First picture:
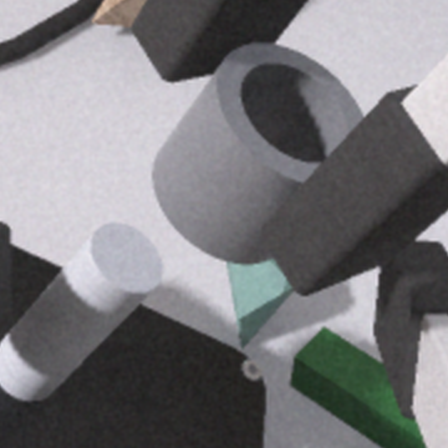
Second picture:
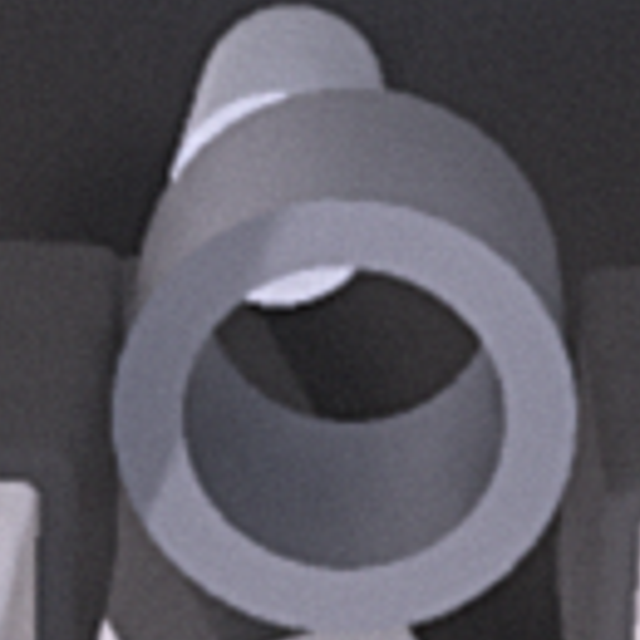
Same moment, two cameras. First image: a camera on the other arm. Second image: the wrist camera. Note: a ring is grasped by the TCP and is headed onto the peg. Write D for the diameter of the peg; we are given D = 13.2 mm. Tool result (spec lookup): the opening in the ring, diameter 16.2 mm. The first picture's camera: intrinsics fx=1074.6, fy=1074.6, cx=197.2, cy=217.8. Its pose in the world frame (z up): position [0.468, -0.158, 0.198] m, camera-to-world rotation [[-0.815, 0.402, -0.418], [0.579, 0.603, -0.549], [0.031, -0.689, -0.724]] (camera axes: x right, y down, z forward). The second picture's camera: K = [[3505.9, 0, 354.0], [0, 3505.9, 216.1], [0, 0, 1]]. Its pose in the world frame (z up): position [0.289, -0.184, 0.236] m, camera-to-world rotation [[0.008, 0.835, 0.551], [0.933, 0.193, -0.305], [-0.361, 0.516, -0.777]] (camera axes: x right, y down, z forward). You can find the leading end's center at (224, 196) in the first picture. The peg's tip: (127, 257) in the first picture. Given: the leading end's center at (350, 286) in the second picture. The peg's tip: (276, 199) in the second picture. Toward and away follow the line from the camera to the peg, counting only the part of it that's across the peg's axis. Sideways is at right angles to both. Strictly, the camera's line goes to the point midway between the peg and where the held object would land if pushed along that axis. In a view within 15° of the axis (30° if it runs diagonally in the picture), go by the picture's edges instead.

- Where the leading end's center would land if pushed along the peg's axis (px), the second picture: (353, 201)
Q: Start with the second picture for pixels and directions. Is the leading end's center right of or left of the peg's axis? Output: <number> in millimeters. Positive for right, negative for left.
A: 4.8
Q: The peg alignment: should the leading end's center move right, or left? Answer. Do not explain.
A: Left
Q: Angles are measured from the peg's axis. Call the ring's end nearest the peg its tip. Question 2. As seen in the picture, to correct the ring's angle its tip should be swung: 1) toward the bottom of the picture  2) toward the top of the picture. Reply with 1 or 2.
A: 1
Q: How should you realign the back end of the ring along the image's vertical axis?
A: Tilt it up
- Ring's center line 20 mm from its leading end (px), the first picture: (294, 113)
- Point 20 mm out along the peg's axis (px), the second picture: (266, 267)
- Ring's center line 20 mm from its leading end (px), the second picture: (344, 418)
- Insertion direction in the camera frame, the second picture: [0.01, -0.20, 0.98]
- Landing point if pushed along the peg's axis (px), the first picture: (142, 281)
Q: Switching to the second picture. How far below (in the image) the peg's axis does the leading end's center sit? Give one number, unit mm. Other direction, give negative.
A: 0.1
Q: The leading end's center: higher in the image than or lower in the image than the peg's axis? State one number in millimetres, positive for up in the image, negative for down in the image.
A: -0.1
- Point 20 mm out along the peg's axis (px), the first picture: (192, 186)
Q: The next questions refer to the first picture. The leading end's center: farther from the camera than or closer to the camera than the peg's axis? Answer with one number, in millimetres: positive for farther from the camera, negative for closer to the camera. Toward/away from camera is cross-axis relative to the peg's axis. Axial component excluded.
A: -1.8
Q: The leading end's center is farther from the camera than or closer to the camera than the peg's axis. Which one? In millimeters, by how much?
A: Closer, 1.8 mm
